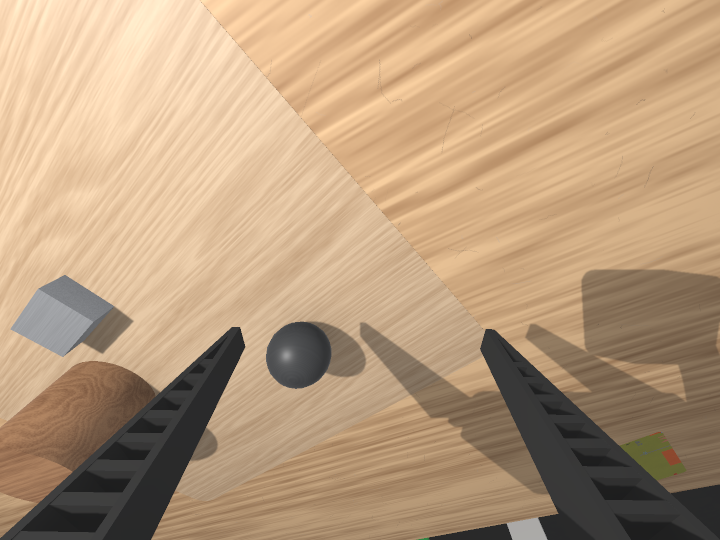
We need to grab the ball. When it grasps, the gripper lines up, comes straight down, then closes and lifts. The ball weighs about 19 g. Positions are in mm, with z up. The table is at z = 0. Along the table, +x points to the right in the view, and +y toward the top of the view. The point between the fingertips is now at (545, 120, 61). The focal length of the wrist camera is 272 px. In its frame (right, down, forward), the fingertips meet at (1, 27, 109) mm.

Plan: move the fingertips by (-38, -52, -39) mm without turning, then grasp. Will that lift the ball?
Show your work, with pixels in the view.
Open fingertips: (223, 357) and (377, 358)
Their height above the table: 22 mm
Way in: clear.
The fingers overlap it by 17 mm from their tips.
Width at the pads: 38 mm
Once gripped, the pads press on it about 10° from head-on.
Weight: about 19 g
Center of mass: (299, 353), 1 mm horizontally from the middle of where it's gripped
The pads can hold that.
Answer: Yes
